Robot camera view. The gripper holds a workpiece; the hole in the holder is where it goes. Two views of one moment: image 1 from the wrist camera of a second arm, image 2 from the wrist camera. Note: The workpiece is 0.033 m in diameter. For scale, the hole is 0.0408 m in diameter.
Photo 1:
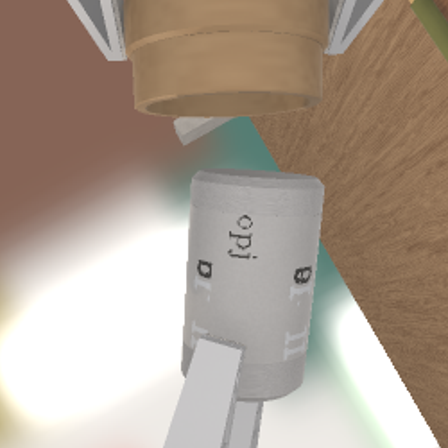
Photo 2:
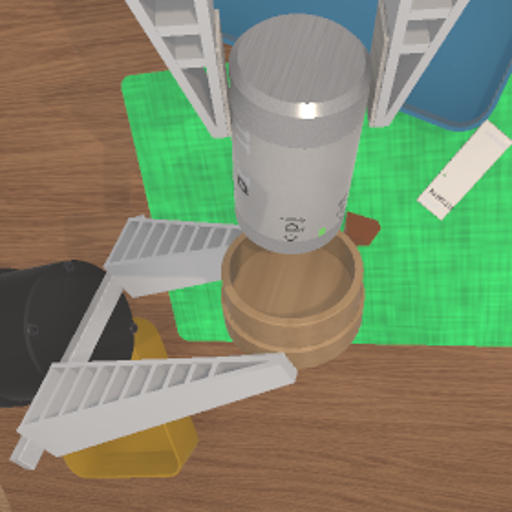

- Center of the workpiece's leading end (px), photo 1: (258, 173)
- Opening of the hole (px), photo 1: (227, 106)
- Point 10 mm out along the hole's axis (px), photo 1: (229, 147)
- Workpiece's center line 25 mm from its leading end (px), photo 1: (250, 271)
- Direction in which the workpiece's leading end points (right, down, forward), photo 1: [0.06, -0.97, -0.25]
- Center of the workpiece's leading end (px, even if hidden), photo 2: (289, 213)
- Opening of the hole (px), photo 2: (291, 267)
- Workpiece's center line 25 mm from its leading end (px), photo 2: (294, 153)
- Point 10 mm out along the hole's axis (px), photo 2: (291, 246)
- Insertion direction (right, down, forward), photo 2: [0.03, 0.52, 0.85]
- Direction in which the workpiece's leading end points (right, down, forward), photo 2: [-0.04, 0.42, 0.91]
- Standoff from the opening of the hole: 16.6 mm
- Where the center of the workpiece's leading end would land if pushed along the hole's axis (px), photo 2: (290, 250)
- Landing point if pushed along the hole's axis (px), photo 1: (257, 104)
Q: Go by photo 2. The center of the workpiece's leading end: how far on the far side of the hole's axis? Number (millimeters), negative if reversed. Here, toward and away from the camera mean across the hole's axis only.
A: 7.3
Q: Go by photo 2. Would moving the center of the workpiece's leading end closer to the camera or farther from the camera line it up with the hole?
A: Closer
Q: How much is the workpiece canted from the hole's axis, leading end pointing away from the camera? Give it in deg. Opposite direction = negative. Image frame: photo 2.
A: 7
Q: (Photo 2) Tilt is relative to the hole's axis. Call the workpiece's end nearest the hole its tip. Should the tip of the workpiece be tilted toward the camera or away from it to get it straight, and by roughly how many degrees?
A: Toward the camera, 7°
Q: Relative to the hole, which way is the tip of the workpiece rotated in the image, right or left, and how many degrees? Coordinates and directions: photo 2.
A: Left, 4 degrees
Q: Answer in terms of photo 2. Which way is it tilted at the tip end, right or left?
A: left
